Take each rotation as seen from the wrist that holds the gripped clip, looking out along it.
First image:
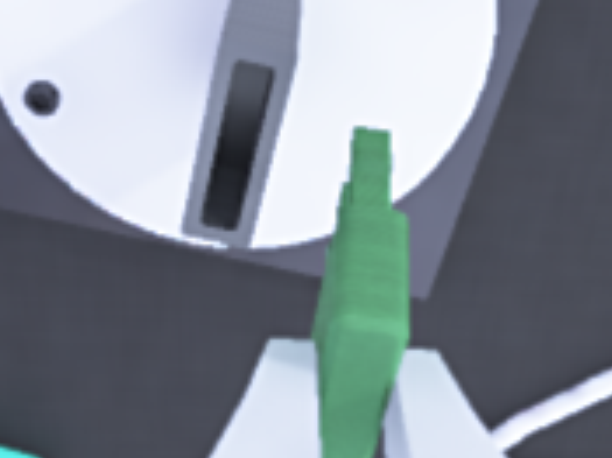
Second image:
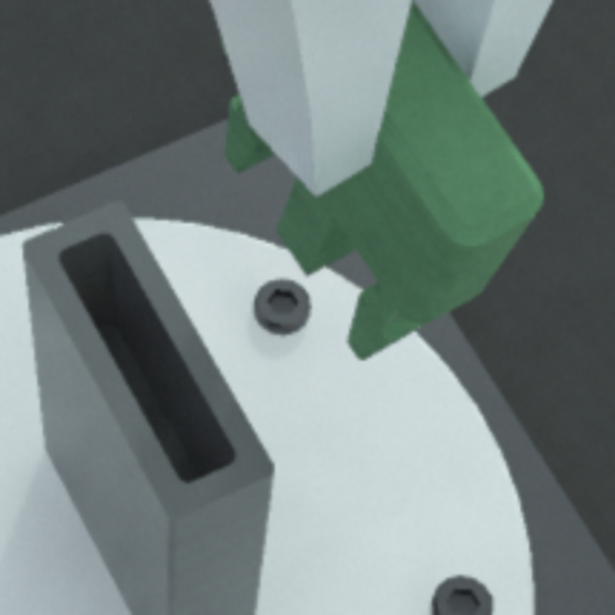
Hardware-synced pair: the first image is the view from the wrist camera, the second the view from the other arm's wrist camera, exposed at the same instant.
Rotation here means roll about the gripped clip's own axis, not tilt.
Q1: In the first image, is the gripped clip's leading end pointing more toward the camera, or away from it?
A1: Away

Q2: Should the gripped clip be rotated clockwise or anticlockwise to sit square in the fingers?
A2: Anticlockwise
